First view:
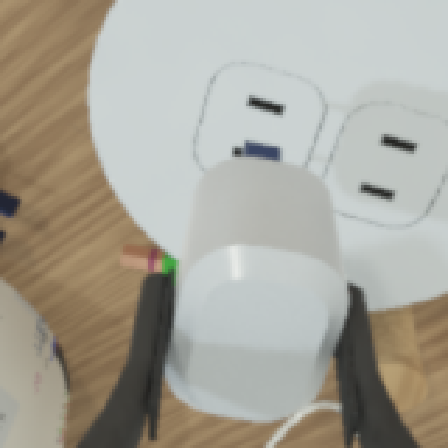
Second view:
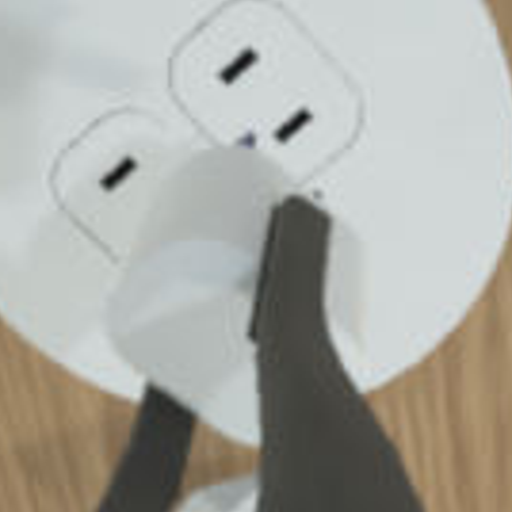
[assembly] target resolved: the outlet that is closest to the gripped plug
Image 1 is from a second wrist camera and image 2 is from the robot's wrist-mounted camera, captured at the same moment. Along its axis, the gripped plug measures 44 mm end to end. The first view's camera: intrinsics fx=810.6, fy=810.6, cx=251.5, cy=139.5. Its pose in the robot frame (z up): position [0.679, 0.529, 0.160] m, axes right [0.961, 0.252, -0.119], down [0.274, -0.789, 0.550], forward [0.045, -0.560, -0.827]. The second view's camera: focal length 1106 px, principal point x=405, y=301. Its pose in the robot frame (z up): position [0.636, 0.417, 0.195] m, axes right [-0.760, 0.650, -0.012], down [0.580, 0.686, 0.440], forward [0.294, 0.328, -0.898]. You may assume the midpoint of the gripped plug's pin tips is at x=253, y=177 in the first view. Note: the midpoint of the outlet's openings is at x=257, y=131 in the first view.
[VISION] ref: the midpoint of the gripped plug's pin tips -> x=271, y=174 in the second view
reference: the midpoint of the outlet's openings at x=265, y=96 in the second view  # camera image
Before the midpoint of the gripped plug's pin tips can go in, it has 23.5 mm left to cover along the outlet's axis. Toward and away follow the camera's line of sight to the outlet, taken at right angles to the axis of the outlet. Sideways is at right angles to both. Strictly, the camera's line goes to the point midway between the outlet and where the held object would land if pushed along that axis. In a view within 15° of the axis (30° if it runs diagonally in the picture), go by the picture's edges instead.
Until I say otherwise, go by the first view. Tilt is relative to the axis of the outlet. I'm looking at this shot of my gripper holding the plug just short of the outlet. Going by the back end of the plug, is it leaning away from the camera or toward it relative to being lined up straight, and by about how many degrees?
Toward the camera, 7°

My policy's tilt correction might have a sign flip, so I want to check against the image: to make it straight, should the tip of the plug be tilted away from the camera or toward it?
The tip should be tilted toward the camera.

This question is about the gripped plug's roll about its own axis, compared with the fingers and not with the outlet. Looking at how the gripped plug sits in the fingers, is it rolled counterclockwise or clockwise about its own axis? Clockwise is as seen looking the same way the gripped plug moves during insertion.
Clockwise

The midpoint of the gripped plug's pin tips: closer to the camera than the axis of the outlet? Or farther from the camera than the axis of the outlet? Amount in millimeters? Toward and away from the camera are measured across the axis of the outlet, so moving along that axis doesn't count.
Closer, 6 mm

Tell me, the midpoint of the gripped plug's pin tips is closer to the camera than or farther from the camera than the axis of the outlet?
Closer

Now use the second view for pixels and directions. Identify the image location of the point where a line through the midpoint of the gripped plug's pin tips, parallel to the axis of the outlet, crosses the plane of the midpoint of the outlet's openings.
x=289, y=125

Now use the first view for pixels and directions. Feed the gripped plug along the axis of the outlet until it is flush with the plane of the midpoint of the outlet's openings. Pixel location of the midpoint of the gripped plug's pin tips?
x=267, y=107

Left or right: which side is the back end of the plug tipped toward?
Right

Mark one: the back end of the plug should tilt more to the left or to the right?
left

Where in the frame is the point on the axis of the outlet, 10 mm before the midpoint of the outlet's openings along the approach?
x=251, y=159

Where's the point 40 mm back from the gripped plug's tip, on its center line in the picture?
x=254, y=332

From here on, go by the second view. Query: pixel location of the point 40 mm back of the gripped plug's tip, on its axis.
x=237, y=342

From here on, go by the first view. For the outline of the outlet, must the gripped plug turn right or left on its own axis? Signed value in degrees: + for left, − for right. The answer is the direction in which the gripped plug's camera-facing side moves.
-3

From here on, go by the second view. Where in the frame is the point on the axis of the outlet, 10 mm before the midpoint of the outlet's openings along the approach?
x=257, y=114

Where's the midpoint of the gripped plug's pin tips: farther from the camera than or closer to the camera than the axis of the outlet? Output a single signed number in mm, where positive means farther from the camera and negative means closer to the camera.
3

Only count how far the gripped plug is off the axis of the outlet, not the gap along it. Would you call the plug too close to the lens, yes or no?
No
